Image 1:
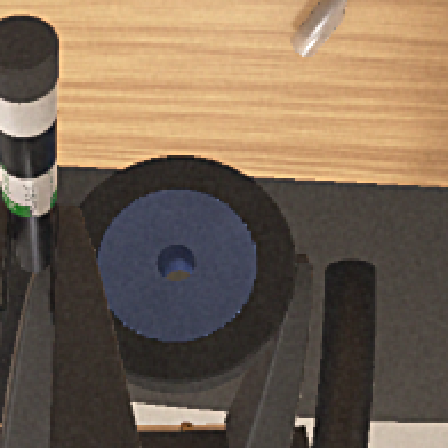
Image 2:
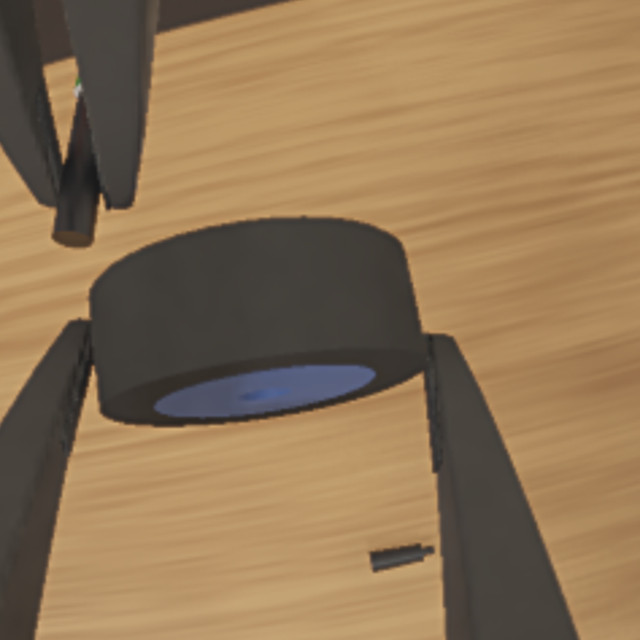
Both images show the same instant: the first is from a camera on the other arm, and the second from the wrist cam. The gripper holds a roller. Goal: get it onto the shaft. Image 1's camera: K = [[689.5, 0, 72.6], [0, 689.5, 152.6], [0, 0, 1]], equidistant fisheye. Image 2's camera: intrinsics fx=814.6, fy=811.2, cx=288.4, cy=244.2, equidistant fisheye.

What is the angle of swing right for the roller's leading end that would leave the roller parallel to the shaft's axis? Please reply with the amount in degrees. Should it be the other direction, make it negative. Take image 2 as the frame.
12
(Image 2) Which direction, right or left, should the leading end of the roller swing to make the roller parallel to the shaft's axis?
right
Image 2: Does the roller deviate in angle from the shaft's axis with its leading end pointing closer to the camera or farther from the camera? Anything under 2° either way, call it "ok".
ok
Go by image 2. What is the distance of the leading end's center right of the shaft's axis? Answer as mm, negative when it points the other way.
31.8
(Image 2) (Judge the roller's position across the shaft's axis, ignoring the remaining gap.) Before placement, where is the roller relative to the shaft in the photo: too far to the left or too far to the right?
It's too far to the right.
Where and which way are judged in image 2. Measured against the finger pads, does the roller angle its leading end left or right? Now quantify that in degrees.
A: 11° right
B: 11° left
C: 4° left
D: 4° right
B
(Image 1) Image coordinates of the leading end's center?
x=176, y=262
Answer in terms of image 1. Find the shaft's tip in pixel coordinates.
x=34, y=255
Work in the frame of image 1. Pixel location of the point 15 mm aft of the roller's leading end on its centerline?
x=178, y=280
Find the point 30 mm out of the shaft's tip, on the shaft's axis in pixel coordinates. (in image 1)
x=38, y=297
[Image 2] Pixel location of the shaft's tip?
x=72, y=239
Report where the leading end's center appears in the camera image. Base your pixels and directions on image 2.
x=247, y=279
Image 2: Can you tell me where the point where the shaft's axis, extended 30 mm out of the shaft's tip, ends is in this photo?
x=49, y=402
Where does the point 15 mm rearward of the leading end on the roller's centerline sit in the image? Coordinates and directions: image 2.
x=260, y=362
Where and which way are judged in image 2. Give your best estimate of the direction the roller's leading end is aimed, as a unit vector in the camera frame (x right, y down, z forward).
[-0.16, -0.92, 0.35]
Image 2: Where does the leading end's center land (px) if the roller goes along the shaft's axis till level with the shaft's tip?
x=249, y=250
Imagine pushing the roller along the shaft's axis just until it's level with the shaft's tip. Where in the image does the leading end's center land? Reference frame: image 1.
x=180, y=253
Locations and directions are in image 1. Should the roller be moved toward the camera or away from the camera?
toward the camera
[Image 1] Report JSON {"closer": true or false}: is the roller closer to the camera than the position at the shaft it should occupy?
{"closer": false}
